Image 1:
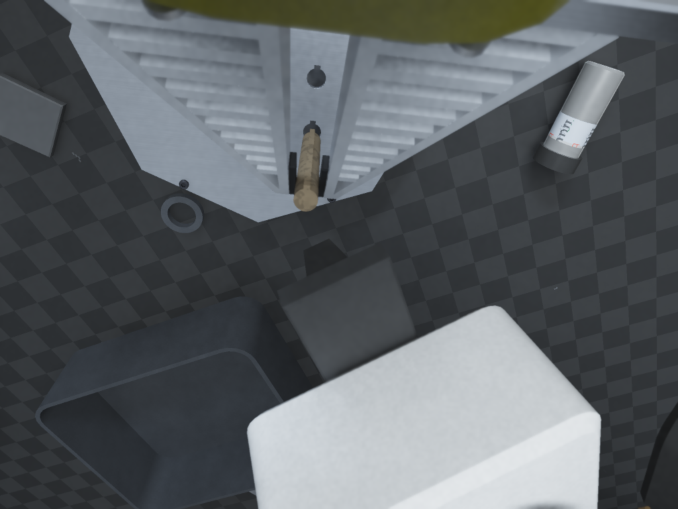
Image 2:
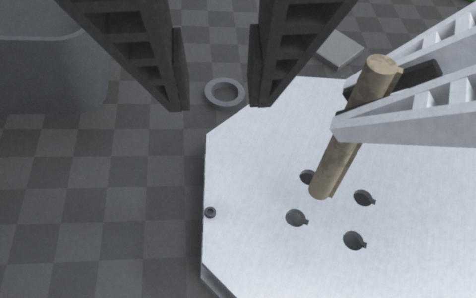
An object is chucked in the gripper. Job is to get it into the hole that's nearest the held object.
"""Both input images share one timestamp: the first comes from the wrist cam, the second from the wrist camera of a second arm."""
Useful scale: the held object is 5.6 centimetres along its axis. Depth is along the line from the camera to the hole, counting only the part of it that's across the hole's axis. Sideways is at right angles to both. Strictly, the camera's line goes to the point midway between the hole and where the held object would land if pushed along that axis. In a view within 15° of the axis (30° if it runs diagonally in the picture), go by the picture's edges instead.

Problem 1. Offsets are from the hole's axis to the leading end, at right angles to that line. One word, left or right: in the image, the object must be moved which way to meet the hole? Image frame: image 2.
left
